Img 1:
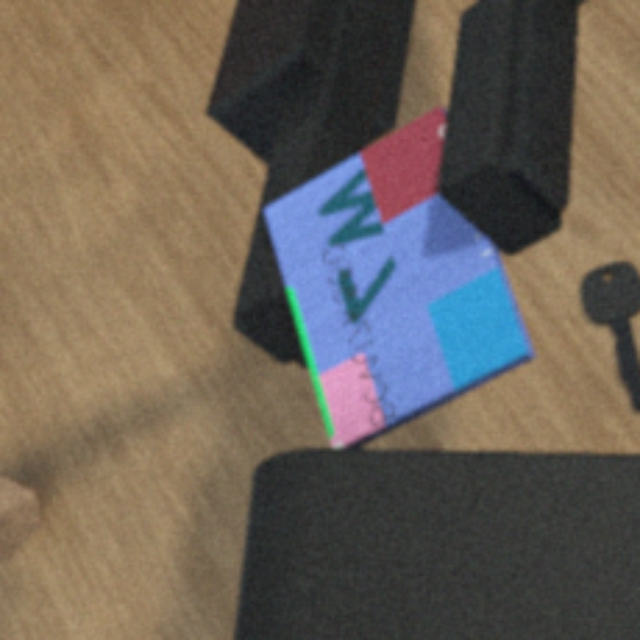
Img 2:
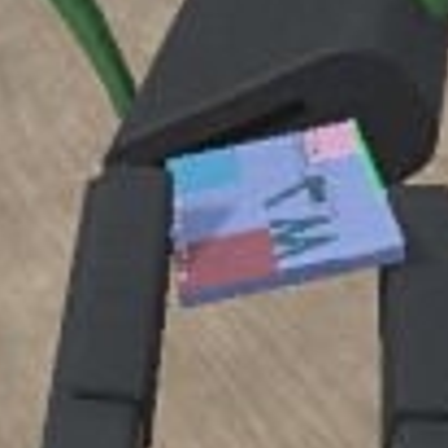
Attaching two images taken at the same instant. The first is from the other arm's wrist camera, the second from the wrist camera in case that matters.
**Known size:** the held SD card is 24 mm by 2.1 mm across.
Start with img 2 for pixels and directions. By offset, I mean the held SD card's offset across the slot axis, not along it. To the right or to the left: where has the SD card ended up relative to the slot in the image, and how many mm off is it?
To the right, 4.3 mm
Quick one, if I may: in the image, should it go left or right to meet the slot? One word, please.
left
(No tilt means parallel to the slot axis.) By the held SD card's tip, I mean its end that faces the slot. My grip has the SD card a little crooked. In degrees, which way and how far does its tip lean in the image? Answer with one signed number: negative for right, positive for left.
13°
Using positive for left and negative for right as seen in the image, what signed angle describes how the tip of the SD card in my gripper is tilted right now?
13°
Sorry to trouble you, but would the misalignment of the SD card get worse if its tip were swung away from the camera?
Yes
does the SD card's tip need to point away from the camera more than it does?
no
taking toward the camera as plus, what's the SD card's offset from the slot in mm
+5.9 mm
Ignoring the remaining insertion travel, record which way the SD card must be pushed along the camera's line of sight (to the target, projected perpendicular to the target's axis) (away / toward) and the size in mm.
Away, 5.9 mm
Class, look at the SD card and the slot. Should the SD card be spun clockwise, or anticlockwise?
anticlockwise
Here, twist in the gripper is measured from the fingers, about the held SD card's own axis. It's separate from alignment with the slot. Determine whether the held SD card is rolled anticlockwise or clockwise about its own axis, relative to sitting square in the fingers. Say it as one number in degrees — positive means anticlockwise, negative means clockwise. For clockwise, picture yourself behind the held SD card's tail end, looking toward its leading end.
14
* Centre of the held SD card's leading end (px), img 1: (432, 406)
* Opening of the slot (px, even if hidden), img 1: (499, 471)
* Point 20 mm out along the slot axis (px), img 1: (508, 298)
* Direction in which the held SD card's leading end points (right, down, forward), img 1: [0.29, 0.89, -0.36]
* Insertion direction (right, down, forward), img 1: [-0.06, 0.94, -0.34]
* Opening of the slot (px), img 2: (229, 139)
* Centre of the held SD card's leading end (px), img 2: (262, 147)
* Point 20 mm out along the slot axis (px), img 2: (194, 234)
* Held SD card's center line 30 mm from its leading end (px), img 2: (290, 267)
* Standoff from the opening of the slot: 0.70 cm
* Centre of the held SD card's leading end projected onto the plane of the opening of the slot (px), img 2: (272, 116)
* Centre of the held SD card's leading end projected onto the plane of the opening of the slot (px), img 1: (428, 468)
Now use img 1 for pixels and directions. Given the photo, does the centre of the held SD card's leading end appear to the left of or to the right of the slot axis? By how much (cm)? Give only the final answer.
Left, 0.73 cm
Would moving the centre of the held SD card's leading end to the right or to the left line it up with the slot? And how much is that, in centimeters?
Right, 0.73 cm
